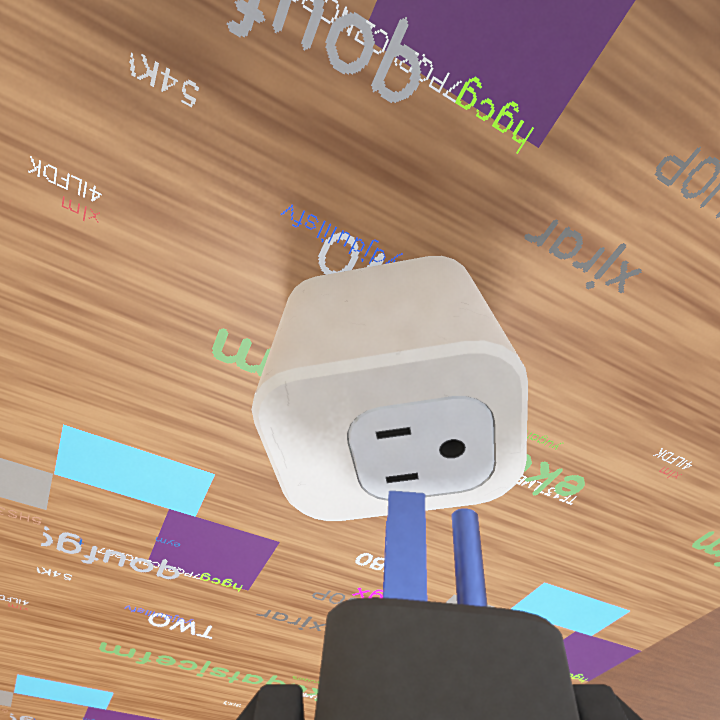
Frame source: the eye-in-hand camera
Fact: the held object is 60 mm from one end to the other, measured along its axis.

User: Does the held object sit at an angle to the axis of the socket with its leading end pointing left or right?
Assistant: right

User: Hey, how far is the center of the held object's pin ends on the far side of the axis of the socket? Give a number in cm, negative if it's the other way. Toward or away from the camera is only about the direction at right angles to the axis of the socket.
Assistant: 0.4

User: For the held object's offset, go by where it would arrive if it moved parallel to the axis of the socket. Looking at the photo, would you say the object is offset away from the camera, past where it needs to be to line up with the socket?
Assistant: Yes

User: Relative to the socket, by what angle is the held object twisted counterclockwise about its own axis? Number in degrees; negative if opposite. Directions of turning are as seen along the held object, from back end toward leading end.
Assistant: -11

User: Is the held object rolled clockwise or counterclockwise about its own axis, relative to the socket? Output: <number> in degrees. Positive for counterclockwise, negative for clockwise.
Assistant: -11

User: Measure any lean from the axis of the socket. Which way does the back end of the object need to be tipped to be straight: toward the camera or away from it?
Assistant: The back end needs to be tipped toward the camera.

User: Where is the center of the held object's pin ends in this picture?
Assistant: (432, 510)

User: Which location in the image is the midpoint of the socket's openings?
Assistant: (423, 453)

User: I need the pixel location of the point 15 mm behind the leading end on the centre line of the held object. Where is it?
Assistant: (434, 600)

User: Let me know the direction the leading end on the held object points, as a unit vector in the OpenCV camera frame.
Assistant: [0.08, -0.73, 0.68]

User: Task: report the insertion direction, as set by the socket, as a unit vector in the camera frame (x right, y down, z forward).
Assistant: [0.00, -0.53, 0.85]

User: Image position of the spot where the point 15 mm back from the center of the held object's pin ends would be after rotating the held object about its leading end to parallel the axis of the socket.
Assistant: (446, 590)

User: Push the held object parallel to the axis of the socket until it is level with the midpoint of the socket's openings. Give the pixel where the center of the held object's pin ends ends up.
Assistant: (424, 465)

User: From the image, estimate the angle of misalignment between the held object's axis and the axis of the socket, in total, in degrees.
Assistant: 16°
